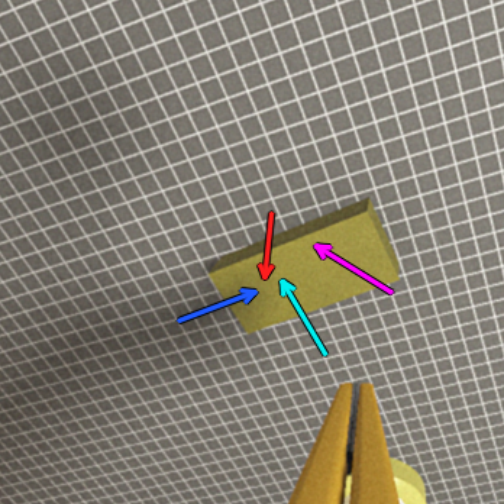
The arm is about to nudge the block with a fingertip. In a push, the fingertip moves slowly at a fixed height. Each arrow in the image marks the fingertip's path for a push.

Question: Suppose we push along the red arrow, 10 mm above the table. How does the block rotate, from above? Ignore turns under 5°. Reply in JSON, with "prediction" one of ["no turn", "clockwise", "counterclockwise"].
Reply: {"prediction": "counterclockwise"}
